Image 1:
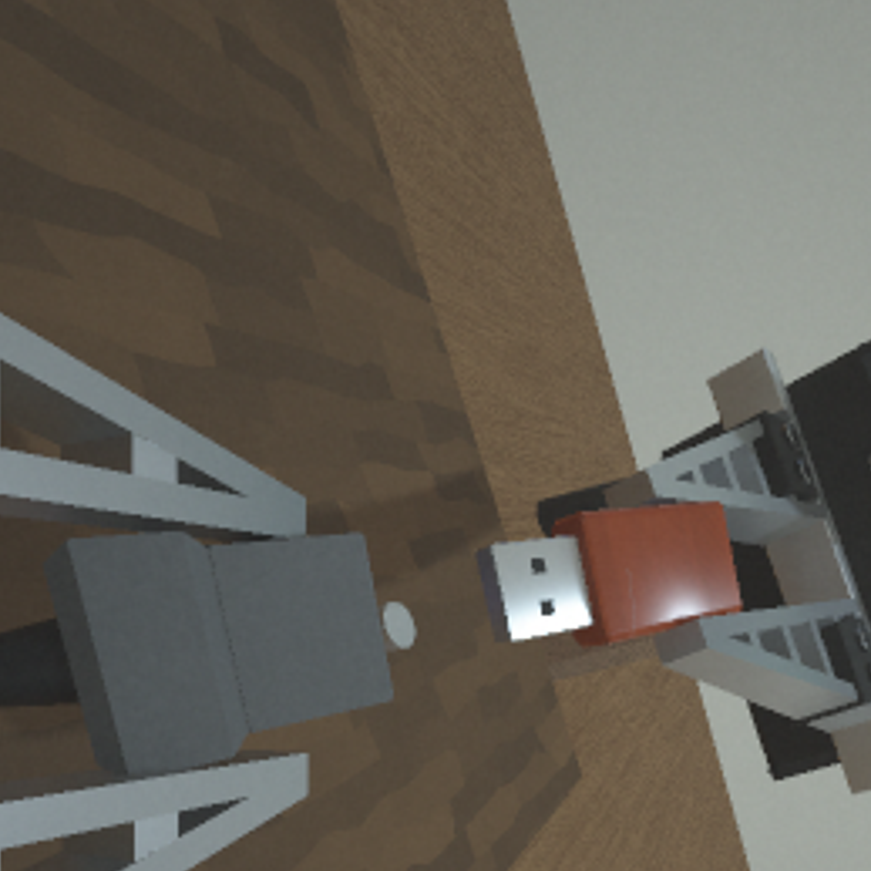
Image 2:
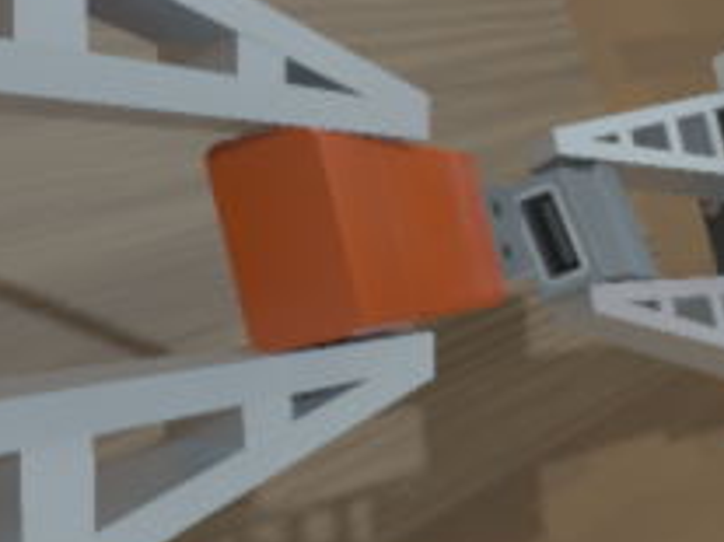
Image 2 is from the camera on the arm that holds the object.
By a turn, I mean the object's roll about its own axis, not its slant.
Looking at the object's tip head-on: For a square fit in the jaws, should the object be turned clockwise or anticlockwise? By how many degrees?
12.2° anticlockwise
